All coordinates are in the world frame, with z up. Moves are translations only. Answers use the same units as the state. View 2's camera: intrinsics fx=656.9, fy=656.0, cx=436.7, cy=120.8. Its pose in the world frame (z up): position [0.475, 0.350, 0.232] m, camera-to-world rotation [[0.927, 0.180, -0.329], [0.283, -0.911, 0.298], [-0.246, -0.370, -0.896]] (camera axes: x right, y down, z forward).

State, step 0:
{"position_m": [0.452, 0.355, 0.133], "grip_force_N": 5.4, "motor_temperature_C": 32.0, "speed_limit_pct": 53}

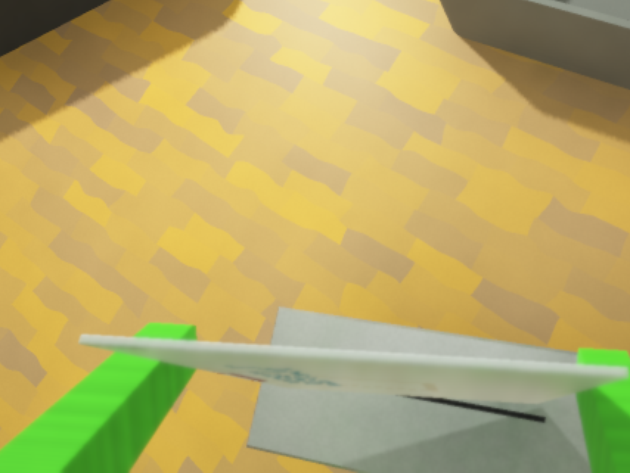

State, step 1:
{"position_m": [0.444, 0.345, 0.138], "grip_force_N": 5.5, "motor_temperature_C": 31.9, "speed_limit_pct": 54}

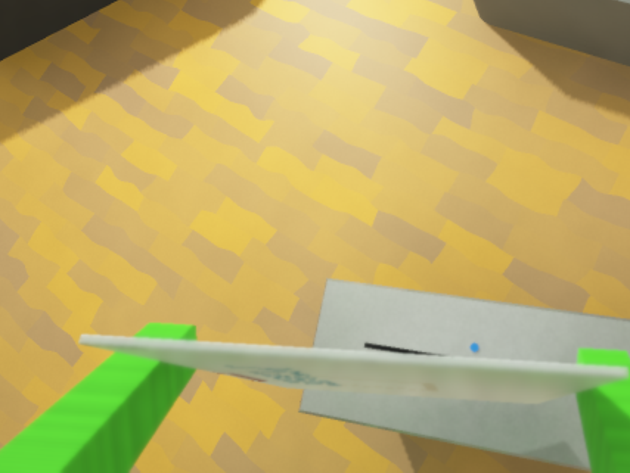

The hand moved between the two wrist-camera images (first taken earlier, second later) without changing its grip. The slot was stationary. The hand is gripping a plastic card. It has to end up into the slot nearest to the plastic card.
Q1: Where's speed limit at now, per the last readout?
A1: 54%
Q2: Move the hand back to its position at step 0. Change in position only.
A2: [0.008, 0.010, -0.005]
